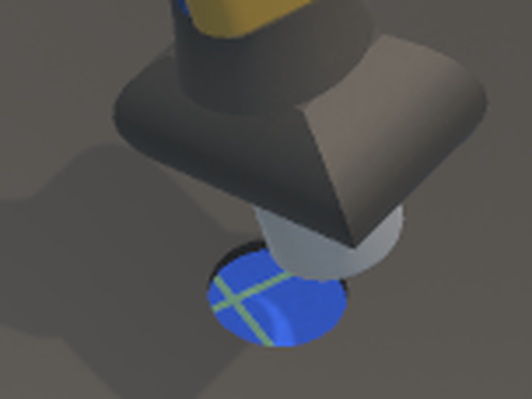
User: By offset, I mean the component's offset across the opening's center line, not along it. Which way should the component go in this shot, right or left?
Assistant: It should go left.

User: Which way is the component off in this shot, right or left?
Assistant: It's off to the right.

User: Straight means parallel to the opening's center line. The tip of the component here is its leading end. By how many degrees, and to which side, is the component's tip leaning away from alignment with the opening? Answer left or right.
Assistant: 17 degrees, right

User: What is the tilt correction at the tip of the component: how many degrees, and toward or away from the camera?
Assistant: 5° away from the camera

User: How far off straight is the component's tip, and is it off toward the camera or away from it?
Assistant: 5°, toward the camera
